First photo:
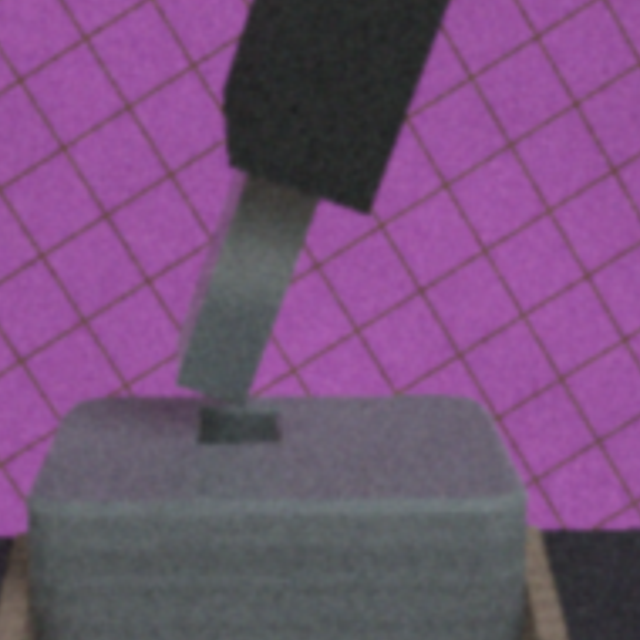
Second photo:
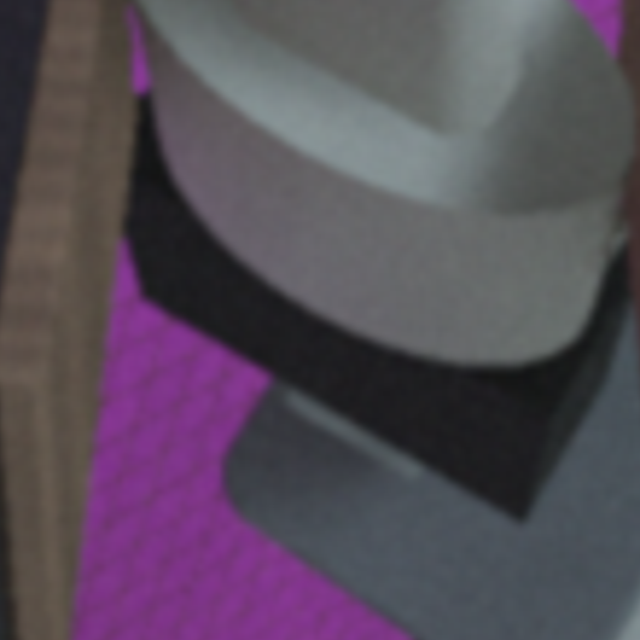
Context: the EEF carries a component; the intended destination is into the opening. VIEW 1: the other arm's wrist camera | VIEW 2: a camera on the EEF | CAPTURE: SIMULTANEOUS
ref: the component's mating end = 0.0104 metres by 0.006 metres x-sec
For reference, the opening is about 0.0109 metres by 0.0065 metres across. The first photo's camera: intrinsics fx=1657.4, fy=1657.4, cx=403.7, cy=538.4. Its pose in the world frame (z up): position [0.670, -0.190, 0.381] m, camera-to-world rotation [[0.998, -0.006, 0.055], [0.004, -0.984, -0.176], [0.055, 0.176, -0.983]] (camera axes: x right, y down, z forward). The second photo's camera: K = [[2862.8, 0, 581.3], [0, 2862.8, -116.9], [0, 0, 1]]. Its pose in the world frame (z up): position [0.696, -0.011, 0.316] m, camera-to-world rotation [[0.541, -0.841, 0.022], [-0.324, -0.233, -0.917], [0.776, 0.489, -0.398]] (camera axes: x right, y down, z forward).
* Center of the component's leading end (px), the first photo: (208, 375)
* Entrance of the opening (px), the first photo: (237, 424)
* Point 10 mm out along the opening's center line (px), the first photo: (235, 306)
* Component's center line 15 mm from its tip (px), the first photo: (267, 209)
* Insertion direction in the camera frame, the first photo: [-0.01, 0.94, 0.33]
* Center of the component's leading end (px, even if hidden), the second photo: (373, 409)
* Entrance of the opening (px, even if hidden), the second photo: (421, 389)
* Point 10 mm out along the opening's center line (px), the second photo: (385, 392)
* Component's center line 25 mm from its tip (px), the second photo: (374, 321)
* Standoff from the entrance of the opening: 3.8 mm
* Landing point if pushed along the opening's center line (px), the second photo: (387, 407)
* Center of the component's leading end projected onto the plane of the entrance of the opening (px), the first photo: (209, 420)
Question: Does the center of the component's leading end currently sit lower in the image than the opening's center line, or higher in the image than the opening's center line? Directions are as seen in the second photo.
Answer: Lower
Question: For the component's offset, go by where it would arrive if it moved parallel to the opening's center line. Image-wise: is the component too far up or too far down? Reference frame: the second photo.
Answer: Too far down
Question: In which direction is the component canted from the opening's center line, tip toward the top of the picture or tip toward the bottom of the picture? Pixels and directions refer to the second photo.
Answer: Down
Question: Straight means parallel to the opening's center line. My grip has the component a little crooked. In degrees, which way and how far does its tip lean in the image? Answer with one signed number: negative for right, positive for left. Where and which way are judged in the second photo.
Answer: 14.8°
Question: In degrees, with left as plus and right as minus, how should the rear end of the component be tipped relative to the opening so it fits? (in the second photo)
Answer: +14.8°
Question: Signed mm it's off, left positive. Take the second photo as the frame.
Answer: 2.5 mm
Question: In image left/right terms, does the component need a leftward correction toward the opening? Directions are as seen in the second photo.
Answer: No
